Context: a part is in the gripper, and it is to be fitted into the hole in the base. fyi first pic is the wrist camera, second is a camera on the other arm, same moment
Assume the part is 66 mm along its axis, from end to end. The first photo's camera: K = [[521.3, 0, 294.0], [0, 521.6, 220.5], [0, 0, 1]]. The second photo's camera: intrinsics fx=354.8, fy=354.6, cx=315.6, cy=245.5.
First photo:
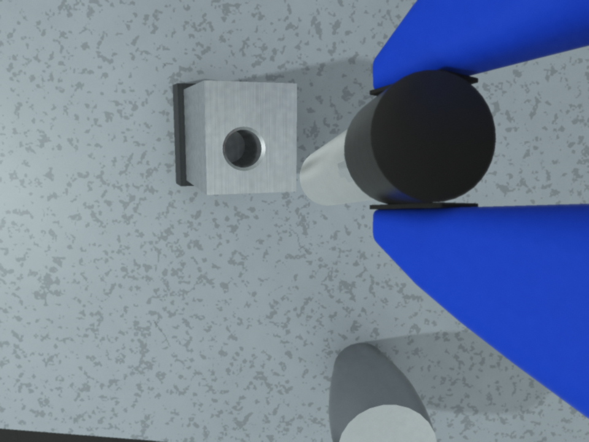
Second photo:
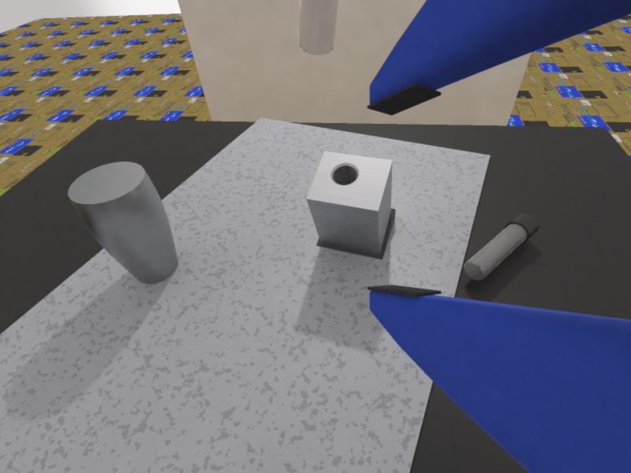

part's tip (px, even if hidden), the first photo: (326, 177)
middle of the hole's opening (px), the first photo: (244, 148)
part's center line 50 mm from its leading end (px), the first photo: (393, 151)
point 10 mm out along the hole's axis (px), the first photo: (250, 150)
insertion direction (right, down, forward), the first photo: [-0.33, -0.17, 0.93]
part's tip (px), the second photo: (316, 47)
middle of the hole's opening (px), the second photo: (344, 174)
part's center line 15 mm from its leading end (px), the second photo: (319, 6)
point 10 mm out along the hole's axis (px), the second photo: (343, 163)
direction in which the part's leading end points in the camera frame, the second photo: [-0.06, 0.57, 0.82]
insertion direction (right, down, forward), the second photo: [0.17, 0.46, 0.87]
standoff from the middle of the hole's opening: 82.6 mm
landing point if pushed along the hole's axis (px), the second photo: (338, 174)
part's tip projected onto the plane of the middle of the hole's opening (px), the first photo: (246, 157)
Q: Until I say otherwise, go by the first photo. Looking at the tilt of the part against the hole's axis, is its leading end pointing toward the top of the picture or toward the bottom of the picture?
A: down
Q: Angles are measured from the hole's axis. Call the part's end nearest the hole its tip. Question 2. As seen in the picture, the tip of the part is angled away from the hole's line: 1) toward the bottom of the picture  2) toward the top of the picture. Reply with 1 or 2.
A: 1
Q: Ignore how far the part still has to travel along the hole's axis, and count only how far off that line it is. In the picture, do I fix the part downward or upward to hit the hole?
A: Fix it upward in the picture.
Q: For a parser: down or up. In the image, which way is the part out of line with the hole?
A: down
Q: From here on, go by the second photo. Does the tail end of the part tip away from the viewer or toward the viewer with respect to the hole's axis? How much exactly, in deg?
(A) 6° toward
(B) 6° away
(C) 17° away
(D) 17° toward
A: B
